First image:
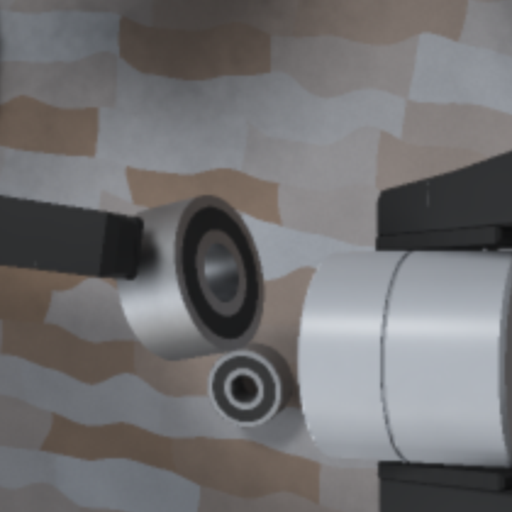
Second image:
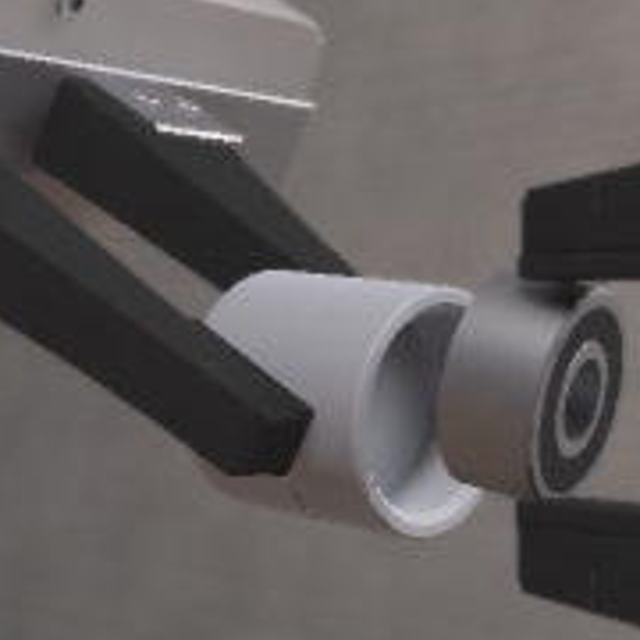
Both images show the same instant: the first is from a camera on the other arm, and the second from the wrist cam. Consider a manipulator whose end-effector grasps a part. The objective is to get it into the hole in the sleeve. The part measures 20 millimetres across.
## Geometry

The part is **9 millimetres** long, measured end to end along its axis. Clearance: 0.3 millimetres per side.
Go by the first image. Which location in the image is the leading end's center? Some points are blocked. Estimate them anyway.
[222, 272]

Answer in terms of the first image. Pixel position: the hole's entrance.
[335, 353]

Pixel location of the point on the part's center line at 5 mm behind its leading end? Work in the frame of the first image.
[189, 279]

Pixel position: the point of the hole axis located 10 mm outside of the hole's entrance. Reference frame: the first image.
[262, 352]

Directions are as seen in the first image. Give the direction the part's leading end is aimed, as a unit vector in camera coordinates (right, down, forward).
[0.88, -0.16, -0.45]

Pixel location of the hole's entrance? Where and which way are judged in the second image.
[438, 414]

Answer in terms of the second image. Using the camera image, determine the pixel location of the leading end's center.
[492, 376]

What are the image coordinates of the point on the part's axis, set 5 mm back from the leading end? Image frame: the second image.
[541, 389]

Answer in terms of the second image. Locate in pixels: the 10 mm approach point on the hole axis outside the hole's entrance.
[519, 427]

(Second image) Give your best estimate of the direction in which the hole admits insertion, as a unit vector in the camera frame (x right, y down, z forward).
[-0.78, -0.08, 0.62]

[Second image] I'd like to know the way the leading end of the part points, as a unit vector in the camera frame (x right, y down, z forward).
[-0.86, -0.21, 0.47]

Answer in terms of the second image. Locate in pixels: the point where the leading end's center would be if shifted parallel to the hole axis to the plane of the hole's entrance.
[379, 361]

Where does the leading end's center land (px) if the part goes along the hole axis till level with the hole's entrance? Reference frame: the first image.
[321, 272]

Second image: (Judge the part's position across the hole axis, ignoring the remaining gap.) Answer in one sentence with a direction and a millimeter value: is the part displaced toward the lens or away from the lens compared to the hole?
It is displaced 10.5 mm toward the lens.

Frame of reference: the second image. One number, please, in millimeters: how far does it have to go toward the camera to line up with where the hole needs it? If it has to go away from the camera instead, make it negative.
-10.5 mm

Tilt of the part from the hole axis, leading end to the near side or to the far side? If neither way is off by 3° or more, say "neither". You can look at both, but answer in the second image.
near side

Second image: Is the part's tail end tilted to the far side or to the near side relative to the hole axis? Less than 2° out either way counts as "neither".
far side

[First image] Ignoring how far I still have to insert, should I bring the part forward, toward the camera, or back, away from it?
I should bring it back.

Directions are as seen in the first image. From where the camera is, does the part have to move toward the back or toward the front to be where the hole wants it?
back
